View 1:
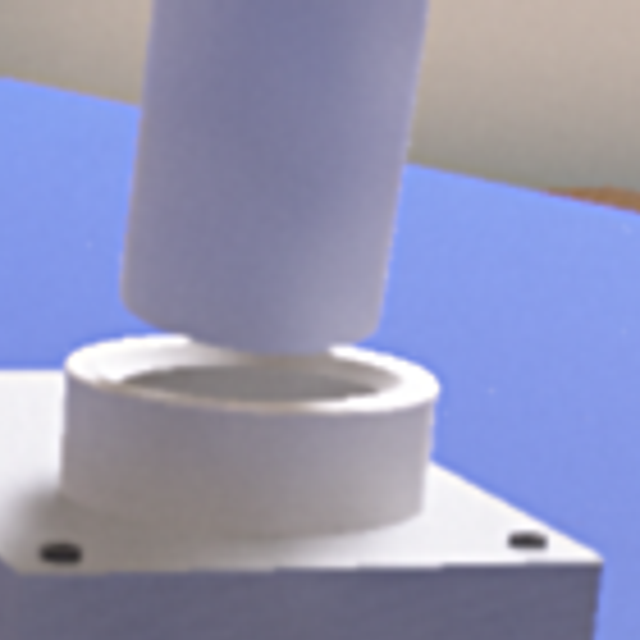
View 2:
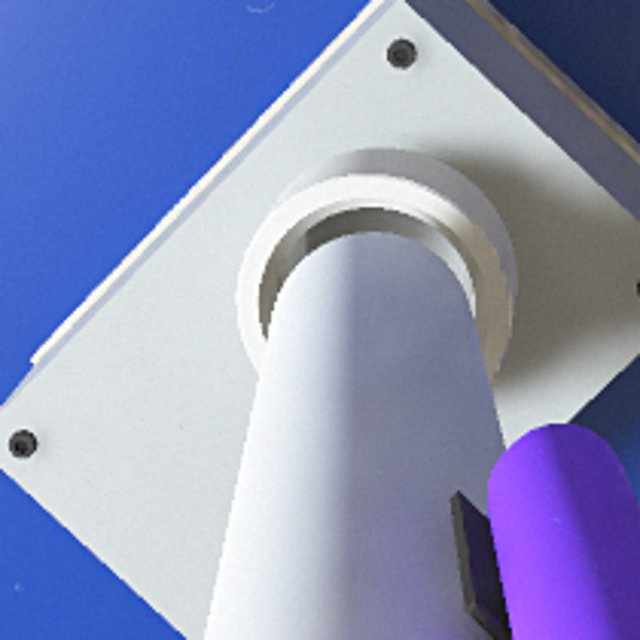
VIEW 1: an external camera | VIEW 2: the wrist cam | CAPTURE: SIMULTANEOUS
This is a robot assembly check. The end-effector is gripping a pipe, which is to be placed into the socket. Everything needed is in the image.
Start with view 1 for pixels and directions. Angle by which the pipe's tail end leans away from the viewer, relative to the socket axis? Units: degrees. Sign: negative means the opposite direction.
-11

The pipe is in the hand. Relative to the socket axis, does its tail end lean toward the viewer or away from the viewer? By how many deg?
Toward, 11°

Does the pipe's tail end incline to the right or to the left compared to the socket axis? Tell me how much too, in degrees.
Right, 3°

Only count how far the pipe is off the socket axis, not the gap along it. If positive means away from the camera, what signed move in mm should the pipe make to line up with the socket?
+0.7 mm

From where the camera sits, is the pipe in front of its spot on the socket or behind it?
in front

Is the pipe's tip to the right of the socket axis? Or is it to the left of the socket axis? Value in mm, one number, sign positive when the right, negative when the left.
-0.7

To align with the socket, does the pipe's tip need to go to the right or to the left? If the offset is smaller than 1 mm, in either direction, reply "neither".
neither

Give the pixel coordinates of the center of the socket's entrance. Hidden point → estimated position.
(250, 371)

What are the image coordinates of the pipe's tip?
(249, 304)

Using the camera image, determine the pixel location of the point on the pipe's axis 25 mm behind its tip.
(283, 55)

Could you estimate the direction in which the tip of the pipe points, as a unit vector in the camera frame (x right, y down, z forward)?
[-0.07, 0.83, 0.55]

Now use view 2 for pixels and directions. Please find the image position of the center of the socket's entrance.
(372, 309)

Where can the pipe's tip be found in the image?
(372, 332)

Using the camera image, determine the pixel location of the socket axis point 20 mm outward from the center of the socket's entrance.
(349, 374)

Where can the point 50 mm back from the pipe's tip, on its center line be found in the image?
(375, 475)

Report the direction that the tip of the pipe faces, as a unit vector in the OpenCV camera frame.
[-0.05, -0.02, 1.00]

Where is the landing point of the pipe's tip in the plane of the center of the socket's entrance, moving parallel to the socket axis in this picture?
(379, 312)

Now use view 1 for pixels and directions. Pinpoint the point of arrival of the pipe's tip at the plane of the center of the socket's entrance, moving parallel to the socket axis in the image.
(243, 372)
